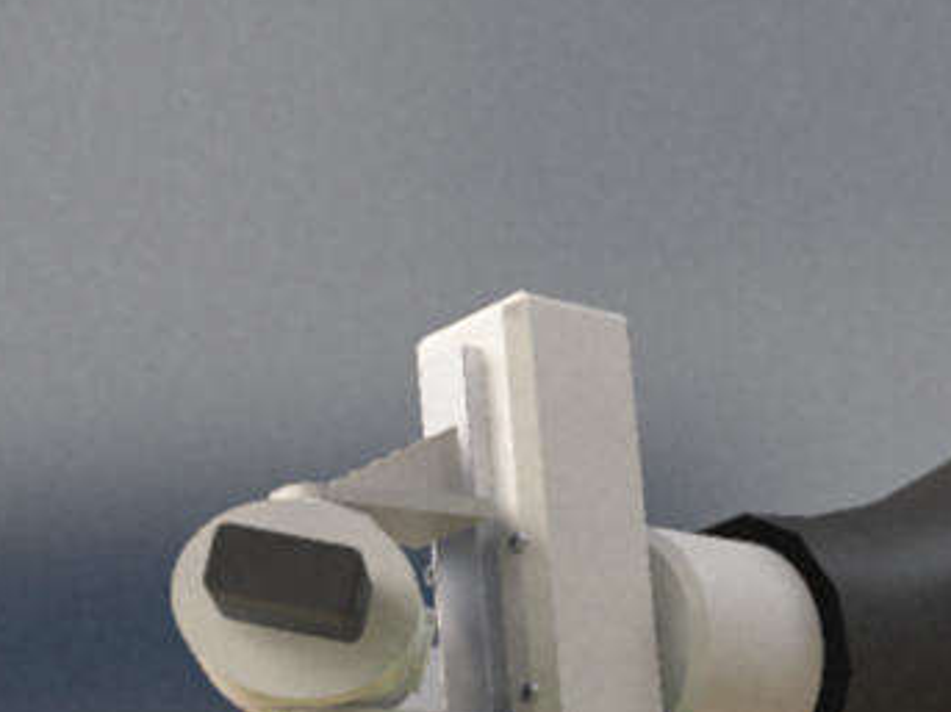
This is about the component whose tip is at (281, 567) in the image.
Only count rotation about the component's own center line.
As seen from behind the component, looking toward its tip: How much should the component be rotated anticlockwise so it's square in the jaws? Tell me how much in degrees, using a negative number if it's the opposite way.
-16.6
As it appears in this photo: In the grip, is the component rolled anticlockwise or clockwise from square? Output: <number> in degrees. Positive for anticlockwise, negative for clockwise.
-16.6
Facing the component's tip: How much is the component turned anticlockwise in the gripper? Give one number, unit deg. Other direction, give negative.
-16.6
